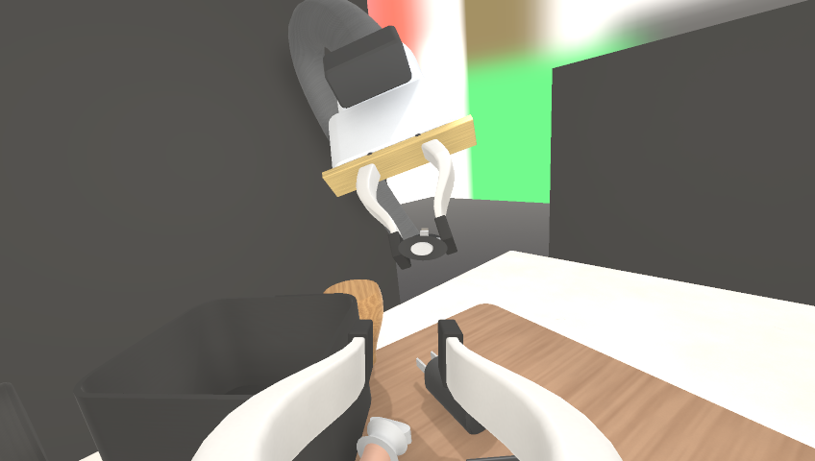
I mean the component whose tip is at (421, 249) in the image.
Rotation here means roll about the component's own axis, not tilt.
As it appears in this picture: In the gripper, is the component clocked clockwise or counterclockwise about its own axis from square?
clockwise

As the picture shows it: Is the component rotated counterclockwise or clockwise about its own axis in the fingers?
clockwise
